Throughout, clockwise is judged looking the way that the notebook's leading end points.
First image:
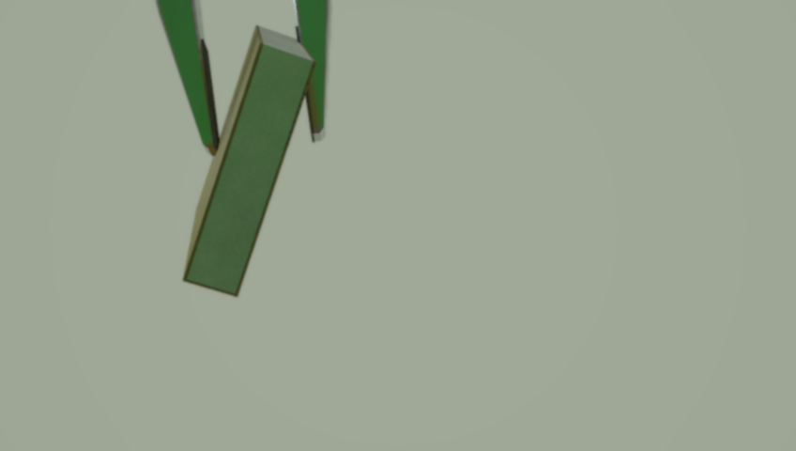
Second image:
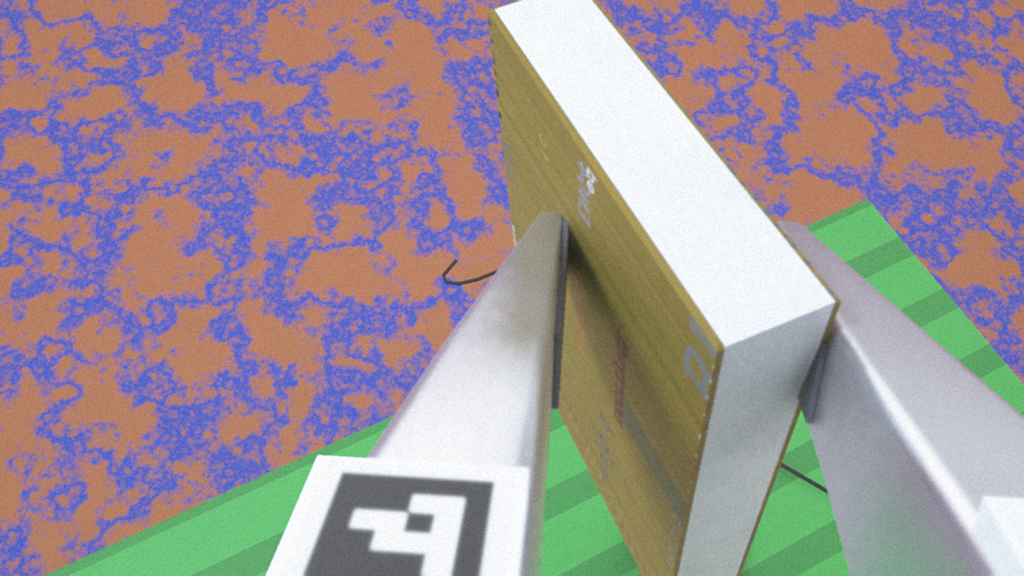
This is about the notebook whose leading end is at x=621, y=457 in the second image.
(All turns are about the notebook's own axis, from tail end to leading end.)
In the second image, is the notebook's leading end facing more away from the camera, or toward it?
away
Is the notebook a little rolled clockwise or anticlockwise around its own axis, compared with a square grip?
anticlockwise
